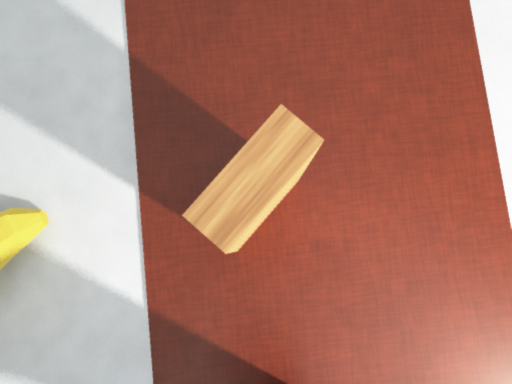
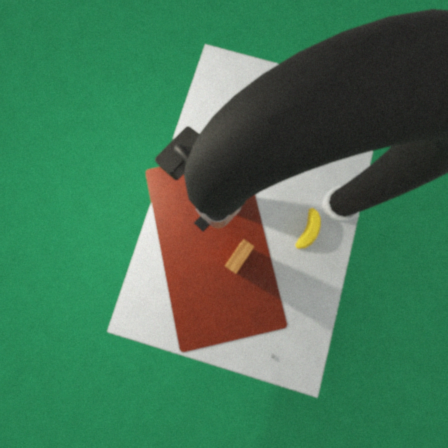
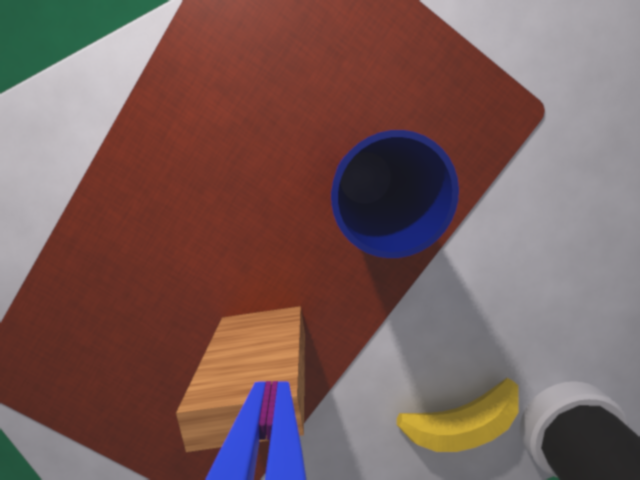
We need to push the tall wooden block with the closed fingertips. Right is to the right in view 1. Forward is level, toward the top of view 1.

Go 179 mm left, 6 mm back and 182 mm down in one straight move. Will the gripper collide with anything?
No.
